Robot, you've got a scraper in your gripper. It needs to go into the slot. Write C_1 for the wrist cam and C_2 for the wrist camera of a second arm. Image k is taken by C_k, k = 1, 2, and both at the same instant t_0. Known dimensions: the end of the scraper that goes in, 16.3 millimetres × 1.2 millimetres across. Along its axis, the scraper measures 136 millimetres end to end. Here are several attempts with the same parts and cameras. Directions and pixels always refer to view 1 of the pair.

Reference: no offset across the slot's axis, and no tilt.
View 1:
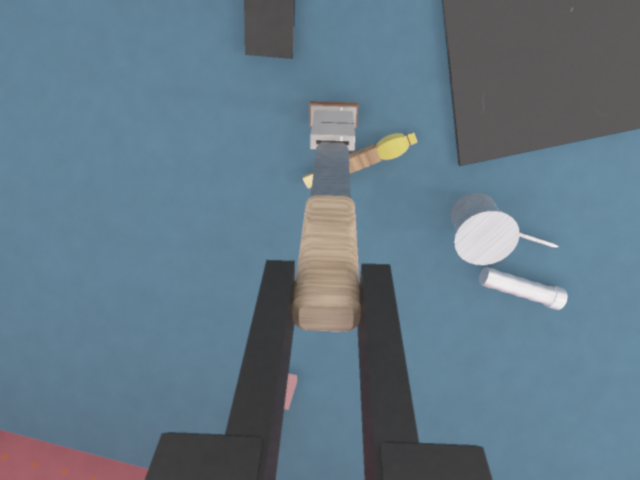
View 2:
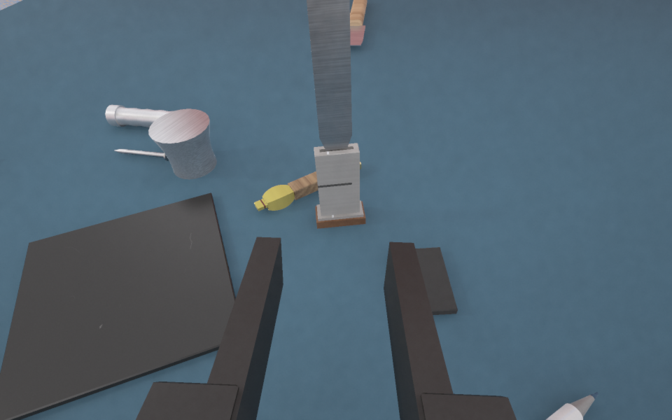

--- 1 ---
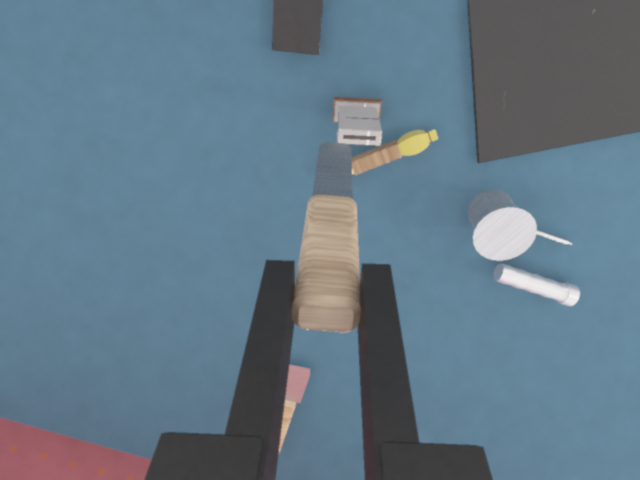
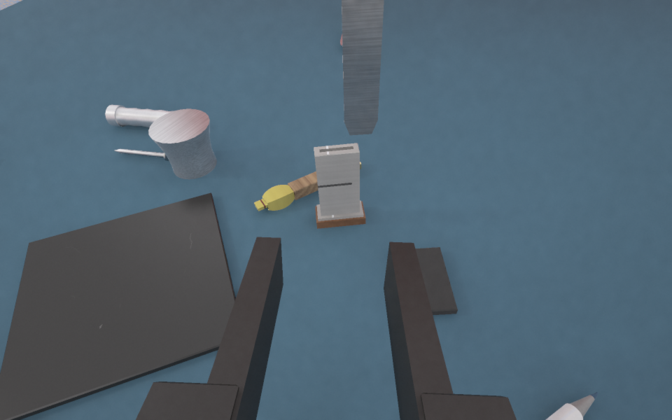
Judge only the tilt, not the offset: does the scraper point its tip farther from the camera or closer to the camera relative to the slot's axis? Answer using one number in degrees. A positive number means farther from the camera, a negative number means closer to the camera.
0
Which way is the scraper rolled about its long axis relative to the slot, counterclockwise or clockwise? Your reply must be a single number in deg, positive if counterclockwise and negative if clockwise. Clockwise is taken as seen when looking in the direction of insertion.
-2
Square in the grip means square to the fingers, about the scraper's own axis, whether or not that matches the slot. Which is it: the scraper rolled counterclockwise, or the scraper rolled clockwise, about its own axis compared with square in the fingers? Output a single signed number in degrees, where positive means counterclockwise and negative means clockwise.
-3
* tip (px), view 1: (335, 143)
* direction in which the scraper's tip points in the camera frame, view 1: [0.04, -0.53, 0.85]
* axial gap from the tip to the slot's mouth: 6.8 mm
